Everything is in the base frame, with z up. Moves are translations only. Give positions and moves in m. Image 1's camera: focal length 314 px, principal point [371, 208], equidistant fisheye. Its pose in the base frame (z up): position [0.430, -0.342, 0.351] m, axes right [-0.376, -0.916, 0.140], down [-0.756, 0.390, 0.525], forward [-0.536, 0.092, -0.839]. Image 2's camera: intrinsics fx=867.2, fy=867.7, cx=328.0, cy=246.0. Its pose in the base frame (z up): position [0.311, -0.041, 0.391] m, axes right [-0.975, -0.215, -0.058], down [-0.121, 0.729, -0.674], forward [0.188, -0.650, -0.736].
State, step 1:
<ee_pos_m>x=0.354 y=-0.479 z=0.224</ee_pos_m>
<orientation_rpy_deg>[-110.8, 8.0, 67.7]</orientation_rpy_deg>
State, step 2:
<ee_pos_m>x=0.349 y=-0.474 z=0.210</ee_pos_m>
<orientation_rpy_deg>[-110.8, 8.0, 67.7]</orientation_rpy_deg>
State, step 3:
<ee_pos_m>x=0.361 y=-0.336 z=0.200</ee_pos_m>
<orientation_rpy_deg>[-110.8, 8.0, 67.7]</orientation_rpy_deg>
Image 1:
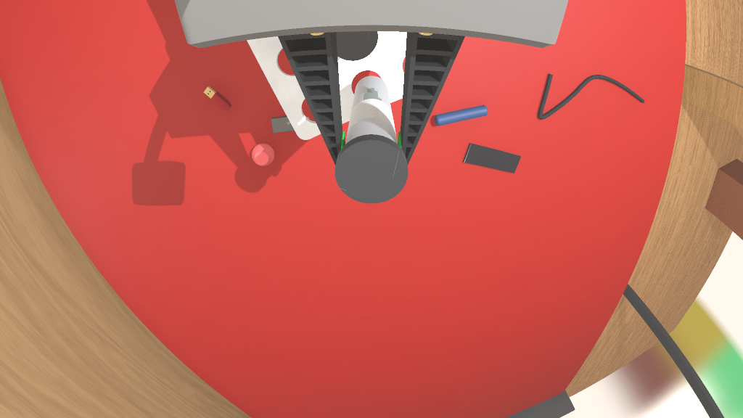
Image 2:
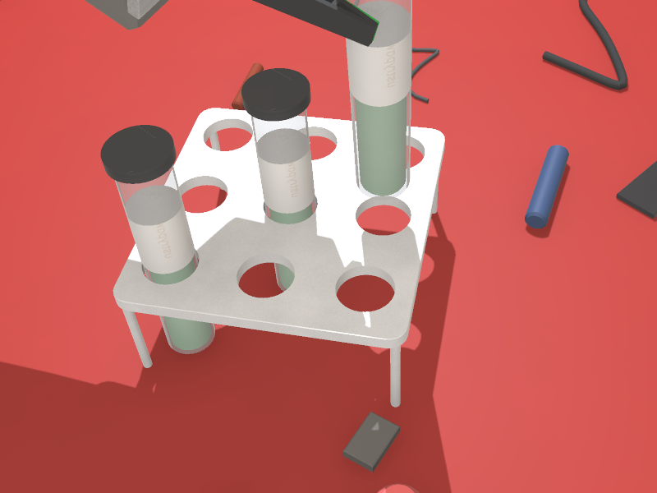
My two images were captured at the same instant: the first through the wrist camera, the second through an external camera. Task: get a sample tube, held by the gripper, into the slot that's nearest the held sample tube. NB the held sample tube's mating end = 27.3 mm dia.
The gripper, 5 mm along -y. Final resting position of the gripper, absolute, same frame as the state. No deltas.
x=0.361 y=-0.341 z=0.200
